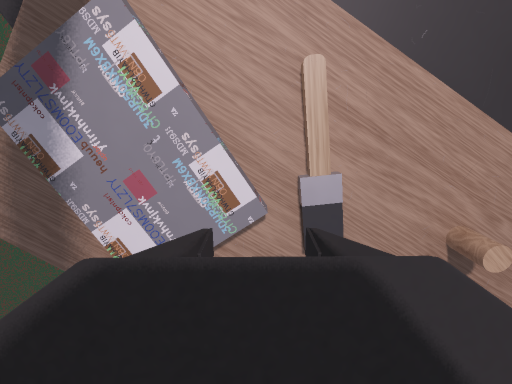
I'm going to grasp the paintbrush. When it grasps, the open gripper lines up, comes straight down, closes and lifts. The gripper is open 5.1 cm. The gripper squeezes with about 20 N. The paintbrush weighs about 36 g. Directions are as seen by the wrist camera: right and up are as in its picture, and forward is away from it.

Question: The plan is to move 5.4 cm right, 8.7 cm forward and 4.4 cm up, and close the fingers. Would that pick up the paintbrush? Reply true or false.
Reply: true
